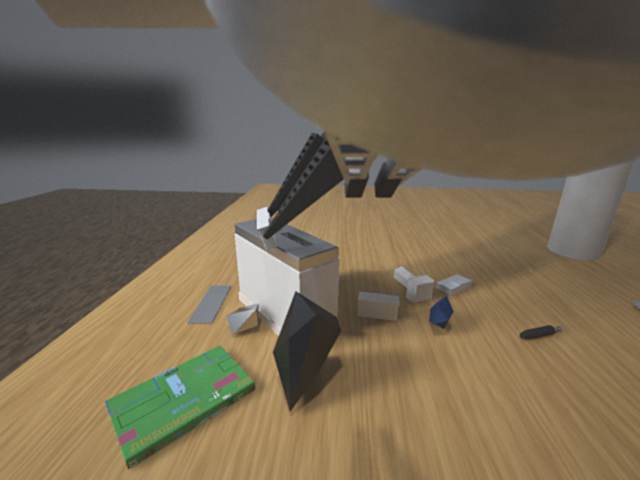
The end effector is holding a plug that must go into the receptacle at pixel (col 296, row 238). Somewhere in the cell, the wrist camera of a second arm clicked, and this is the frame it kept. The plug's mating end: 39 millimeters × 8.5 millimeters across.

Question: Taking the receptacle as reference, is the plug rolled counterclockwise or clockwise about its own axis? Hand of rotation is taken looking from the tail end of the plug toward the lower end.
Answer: clockwise
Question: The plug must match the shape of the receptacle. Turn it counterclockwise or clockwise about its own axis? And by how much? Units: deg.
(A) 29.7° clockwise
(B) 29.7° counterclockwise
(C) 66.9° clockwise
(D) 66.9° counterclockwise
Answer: B
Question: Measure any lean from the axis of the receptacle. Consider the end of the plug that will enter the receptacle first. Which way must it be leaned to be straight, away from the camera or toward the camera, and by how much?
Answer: Toward the camera, 5.9°
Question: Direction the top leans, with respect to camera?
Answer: Toward the camera.
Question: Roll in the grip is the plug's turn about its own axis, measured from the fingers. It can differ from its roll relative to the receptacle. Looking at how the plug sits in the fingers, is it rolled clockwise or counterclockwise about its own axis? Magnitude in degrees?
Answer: clockwise, 0.9°
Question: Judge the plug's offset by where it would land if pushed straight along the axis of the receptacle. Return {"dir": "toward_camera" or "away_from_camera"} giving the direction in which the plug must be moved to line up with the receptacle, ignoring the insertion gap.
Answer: {"dir": "away_from_camera"}
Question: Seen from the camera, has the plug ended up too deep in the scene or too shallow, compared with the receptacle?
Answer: Too shallow
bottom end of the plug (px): (270, 237)
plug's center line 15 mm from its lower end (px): (264, 222)
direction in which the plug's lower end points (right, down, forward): [0.26, 0.84, 0.47]
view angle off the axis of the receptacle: 68.9°
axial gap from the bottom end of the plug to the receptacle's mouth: 5.2 mm
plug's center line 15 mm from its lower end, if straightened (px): (269, 221)
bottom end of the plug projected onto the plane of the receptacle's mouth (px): (270, 243)
